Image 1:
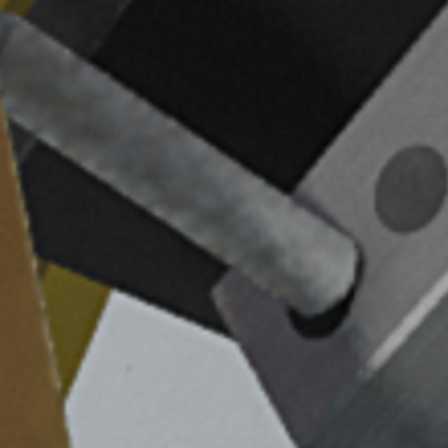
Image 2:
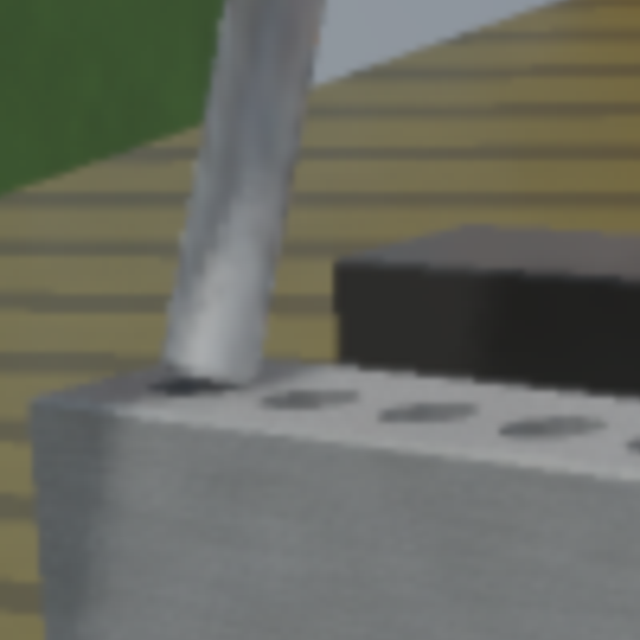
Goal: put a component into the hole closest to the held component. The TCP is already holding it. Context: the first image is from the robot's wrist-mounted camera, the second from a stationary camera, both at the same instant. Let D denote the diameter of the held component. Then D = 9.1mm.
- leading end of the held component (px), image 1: [332, 280]
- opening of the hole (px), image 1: [319, 295]
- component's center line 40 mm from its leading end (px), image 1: [13, 66]
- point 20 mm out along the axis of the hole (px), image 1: [171, 228]
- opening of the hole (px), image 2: [198, 385]
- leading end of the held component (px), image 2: [207, 377]
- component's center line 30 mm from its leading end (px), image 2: [265, 59]
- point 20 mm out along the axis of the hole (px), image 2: [185, 175]
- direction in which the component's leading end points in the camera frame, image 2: [-0.16, 0.98, 0.14]
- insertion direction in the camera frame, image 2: [0.10, 0.96, 0.28]
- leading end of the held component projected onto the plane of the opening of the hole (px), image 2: [208, 390]
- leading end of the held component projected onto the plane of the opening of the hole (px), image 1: [341, 284]
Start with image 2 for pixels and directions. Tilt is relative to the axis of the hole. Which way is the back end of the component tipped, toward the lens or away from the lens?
Away from the lens
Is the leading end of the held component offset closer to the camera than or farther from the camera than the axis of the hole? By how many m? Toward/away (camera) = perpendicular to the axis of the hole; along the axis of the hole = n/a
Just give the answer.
closer, 0.0028 m
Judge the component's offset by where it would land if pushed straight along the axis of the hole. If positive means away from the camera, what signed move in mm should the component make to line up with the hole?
+2.8 mm
